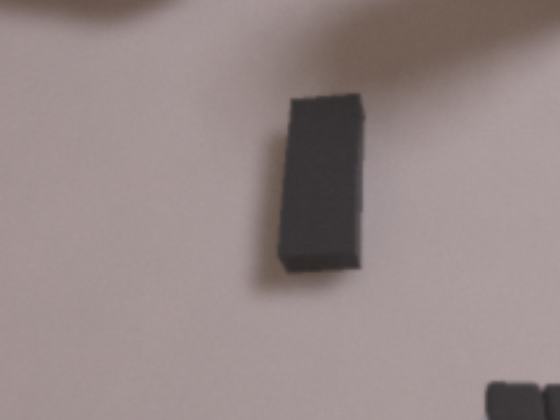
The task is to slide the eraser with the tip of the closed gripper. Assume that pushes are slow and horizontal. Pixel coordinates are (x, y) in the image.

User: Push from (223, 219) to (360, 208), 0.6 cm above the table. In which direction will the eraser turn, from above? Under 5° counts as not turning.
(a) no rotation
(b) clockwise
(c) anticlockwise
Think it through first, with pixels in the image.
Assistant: In the image, it goes mostly right.
The center of mass is at (323, 179).
The push's line passes below the center of mass.
Pushing right, below the center of mass, turns it counterclockwise.
Answer: c
